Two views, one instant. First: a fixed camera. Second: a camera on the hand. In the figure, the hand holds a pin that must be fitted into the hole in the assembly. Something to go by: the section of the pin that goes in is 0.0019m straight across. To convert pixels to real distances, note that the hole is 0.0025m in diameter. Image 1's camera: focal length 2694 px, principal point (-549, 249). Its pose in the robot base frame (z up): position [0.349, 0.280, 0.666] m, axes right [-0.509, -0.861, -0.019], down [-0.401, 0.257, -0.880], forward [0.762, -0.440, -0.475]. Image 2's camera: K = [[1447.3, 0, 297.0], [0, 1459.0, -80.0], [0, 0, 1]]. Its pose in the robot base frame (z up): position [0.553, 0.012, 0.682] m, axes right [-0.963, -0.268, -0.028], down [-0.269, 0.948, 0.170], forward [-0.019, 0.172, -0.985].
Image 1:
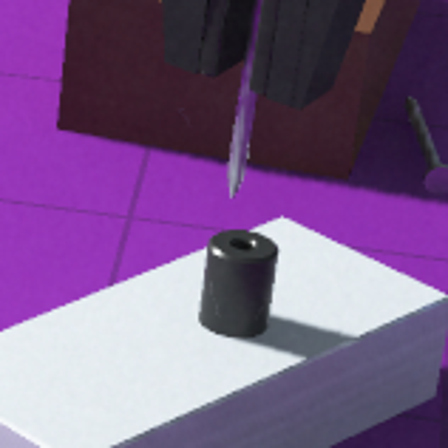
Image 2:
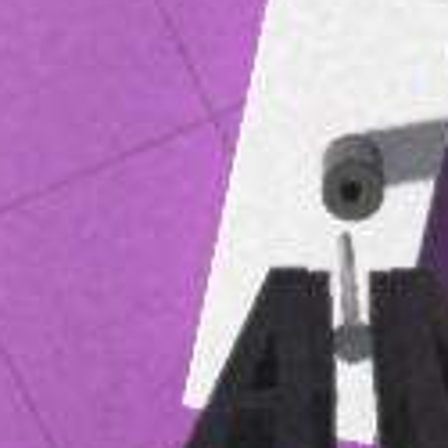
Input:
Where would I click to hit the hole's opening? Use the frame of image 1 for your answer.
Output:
(243, 244)
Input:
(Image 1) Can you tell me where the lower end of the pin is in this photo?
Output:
(232, 198)
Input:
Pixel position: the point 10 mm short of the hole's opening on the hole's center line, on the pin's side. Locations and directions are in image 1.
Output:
(254, 164)
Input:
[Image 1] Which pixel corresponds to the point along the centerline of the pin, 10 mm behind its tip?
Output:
(244, 118)
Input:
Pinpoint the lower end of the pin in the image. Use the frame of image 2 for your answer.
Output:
(344, 231)
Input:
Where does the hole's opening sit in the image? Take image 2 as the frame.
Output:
(352, 192)
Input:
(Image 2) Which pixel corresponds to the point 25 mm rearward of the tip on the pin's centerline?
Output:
(352, 335)
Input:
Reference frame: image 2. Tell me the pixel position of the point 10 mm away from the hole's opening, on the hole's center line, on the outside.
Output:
(353, 224)
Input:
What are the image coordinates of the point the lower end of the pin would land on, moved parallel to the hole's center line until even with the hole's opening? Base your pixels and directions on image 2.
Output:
(343, 210)
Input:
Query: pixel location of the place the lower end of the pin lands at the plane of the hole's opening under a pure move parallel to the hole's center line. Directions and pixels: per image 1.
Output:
(225, 248)
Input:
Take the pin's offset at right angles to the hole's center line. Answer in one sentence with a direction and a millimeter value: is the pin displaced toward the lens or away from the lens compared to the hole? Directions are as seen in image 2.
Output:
It is displaced 2.2 mm away from the lens.
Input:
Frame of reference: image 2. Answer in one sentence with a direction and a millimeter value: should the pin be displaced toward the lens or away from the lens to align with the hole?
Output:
It should be displaced 2.2 mm toward the lens.
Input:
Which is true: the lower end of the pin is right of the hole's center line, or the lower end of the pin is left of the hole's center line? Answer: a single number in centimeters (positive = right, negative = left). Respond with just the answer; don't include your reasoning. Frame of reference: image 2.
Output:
-0.11
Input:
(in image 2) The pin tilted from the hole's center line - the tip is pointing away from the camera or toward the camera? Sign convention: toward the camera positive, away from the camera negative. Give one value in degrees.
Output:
1
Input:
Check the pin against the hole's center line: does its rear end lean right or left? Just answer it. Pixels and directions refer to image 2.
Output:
right
